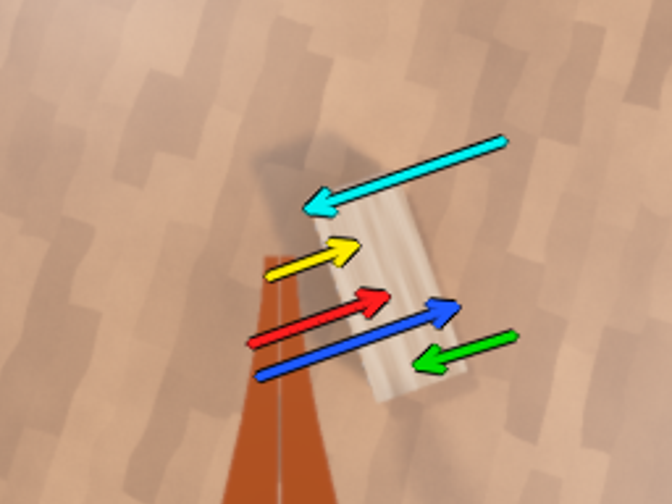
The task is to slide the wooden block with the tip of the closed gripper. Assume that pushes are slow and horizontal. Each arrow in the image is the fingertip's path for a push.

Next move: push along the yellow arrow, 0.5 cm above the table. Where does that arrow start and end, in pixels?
From (269, 276) to (354, 245)

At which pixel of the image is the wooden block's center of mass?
(382, 279)

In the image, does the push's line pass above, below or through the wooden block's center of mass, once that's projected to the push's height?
Above it

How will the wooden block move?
It slides, and turns clockwise by about 20° (seen from above).
